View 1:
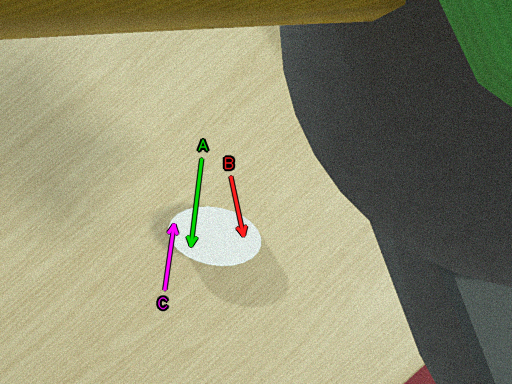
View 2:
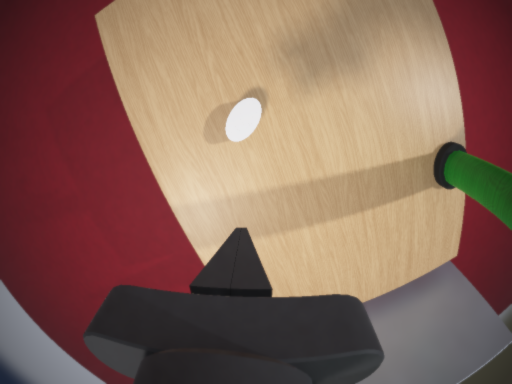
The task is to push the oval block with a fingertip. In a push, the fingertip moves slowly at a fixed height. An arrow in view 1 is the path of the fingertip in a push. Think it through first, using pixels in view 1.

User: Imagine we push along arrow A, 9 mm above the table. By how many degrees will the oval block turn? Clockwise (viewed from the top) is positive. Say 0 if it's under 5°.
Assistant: Center of mass: [216, 235]
Path: [201, 159] to [191, 245]
Looking along the push, its line passes 17 mm right of the center of mass.
Pushing on the right turns it counterclockwise.
Answer: -47
